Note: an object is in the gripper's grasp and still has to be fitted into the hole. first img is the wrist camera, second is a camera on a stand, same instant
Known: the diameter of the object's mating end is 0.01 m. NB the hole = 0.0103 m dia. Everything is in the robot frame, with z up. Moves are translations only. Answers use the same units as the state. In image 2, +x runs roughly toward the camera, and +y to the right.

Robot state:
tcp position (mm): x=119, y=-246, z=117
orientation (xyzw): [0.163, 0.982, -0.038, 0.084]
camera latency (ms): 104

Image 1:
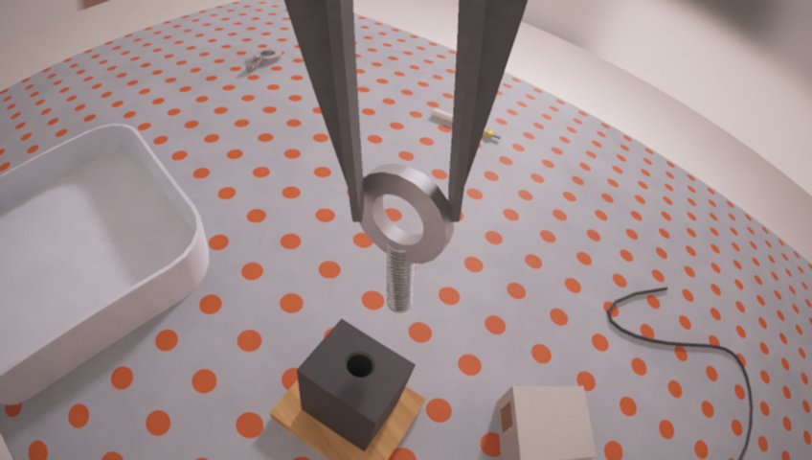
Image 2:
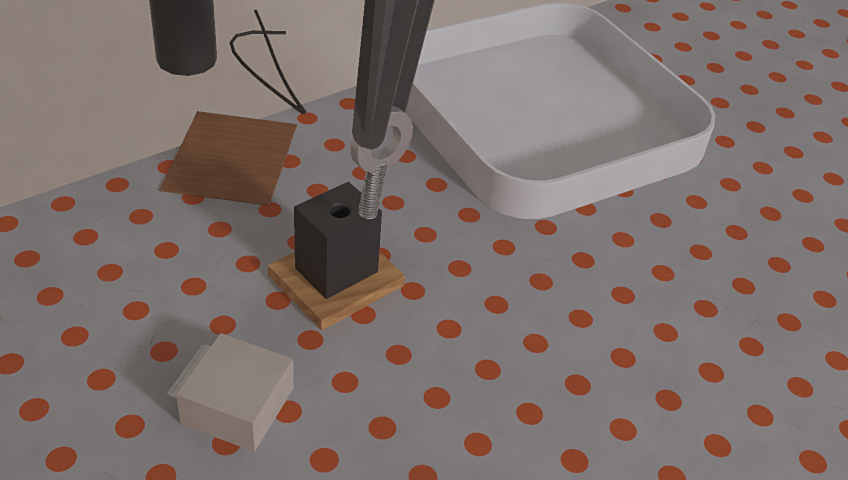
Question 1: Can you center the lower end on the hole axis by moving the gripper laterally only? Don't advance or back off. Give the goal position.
x=100, y=-261, z=117
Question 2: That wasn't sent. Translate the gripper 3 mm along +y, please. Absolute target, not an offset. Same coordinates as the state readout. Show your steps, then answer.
Now at x=119, y=-246, z=117
Move by x=0, y=3, z=0
x: 119 + 0 = 119
y: -246 + 3 = -243
z: 117 + 0 = 117
Final answer: x=119, y=-243, z=117
